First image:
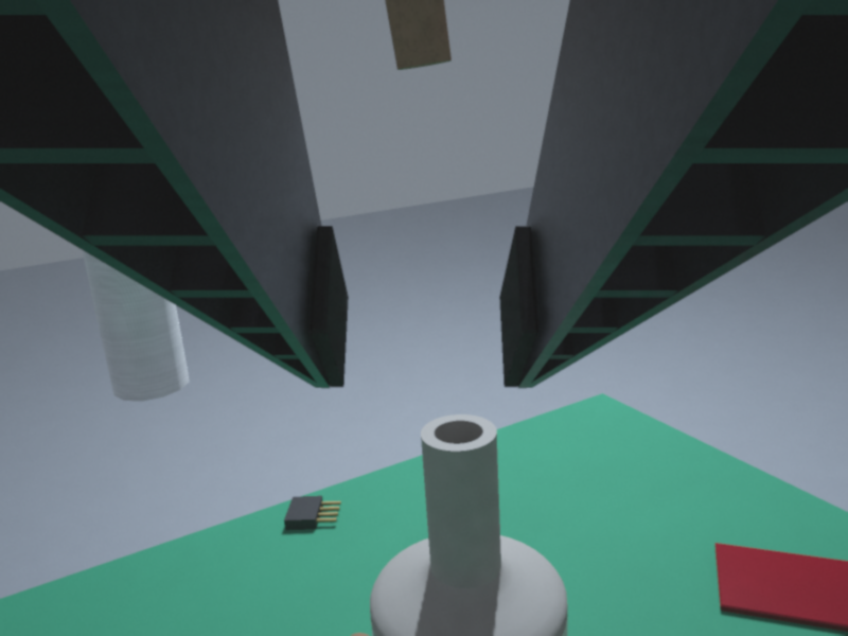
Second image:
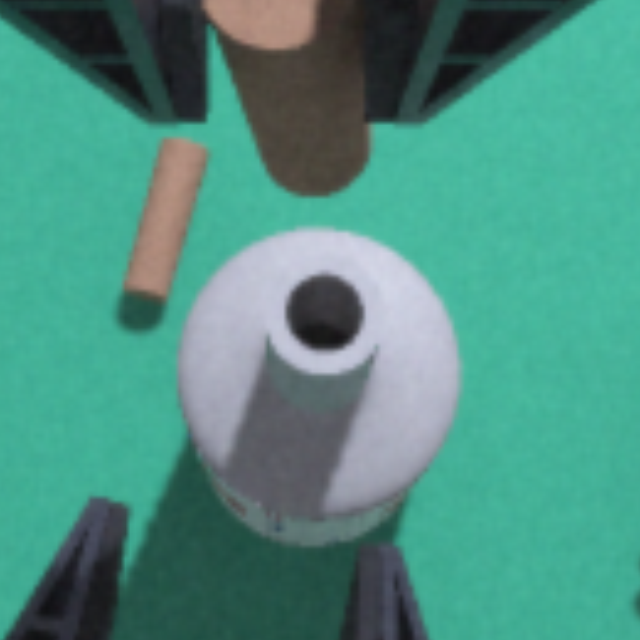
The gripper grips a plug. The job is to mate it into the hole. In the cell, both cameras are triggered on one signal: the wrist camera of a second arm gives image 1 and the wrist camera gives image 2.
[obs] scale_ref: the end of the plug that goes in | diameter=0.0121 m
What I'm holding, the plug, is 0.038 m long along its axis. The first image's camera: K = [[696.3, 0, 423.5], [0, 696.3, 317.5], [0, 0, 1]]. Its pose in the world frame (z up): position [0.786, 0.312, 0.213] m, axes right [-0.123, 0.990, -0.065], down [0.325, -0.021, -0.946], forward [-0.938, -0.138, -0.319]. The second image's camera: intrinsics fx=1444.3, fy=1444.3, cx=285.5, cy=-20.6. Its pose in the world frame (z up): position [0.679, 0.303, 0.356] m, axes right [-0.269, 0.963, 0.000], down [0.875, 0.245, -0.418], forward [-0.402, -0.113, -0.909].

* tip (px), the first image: (424, 65)
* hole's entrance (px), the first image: (458, 431)
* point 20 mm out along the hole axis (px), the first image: (454, 356)
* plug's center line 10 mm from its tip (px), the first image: (416, 13)
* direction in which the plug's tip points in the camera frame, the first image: [0.16, 0.94, 0.30]
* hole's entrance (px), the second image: (324, 312)
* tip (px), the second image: (315, 143)
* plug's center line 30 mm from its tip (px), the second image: (289, 18)
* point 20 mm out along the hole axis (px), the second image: (328, 283)
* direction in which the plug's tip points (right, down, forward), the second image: [0.09, 0.45, 0.89]
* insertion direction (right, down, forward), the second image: [0.00, 0.42, 0.91]
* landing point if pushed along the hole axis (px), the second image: (305, 317)
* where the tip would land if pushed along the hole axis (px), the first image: (446, 434)
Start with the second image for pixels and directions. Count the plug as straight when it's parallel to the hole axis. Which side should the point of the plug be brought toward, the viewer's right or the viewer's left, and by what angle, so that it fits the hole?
The viewer's left, 5°
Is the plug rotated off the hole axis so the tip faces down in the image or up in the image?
down
